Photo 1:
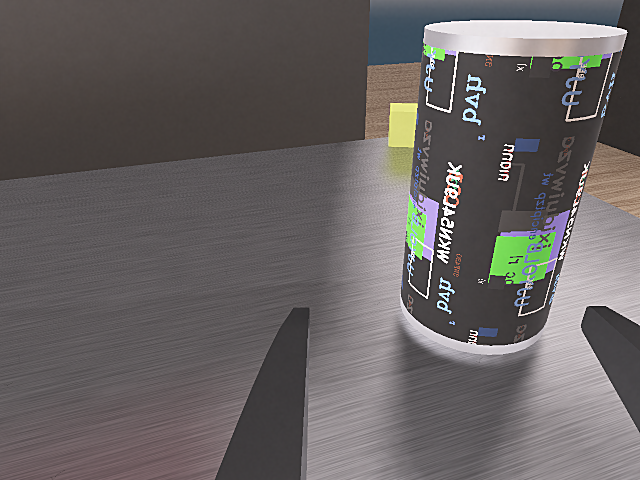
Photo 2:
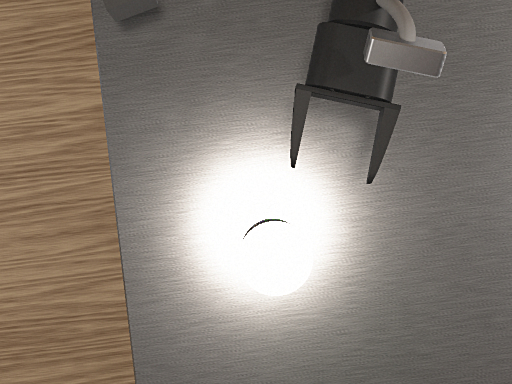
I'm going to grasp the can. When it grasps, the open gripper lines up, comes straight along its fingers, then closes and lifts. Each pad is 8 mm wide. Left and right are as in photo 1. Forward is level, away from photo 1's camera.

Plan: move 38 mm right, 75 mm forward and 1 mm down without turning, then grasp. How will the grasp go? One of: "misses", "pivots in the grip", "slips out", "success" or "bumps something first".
success

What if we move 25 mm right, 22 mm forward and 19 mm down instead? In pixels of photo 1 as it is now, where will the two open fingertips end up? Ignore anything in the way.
[389, 321] and [611, 319]

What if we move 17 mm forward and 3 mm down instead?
[310, 288] and [552, 287]

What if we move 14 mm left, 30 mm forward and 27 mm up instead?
[260, 176] and [508, 175]
